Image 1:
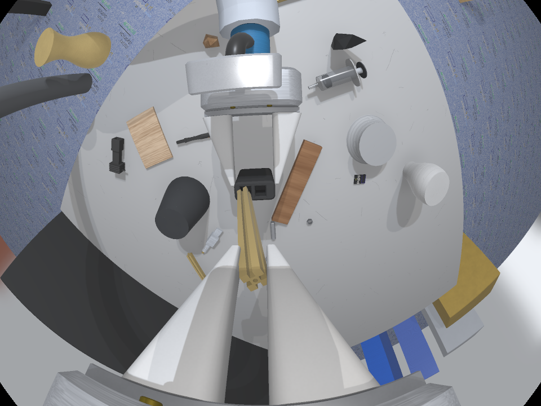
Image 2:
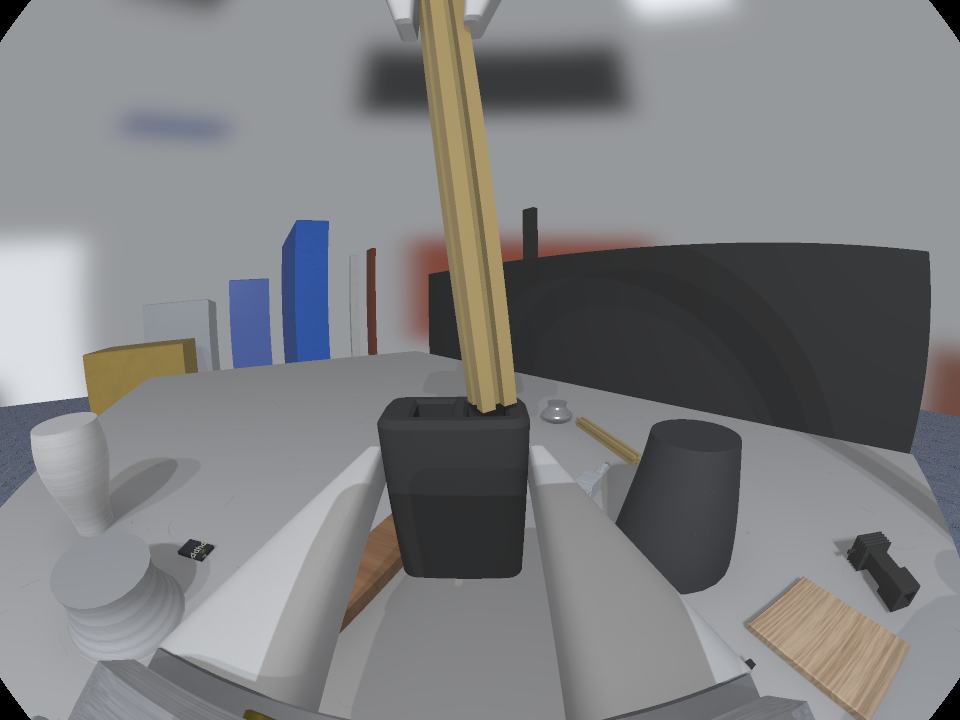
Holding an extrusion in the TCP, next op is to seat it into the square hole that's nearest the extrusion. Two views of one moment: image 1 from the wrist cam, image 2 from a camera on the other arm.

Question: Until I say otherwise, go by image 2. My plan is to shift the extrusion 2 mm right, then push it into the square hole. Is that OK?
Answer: Not yet. That move goes the wrong way. Swing the extrusion's back end 6° right, pivoting on its tip. Turn it 25° clockwise, as seen from its back end. Shift the extrusion 2 mm left. Then guide it straight in.

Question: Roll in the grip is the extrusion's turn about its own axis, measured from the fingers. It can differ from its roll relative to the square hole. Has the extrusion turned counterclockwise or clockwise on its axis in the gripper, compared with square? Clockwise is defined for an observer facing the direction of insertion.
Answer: counterclockwise

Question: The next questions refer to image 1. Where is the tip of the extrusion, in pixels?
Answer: (244,192)

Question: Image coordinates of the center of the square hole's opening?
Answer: (245,192)

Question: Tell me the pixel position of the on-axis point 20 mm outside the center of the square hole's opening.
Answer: (244,199)

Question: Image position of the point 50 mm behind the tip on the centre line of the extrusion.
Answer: (246,213)

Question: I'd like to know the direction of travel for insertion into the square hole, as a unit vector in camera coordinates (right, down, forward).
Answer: [-0.06, -0.38, 0.92]

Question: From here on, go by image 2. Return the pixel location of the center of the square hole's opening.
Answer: (486,407)

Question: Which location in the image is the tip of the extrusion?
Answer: (491,401)

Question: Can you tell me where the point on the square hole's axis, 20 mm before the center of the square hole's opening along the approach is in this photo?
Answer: (485,335)

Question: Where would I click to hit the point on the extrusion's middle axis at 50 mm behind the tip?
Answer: (468,211)

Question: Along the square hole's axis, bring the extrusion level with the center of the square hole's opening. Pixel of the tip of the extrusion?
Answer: (491,407)

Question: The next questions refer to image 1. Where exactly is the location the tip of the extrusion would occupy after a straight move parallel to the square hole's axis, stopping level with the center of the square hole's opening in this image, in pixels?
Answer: (244,192)
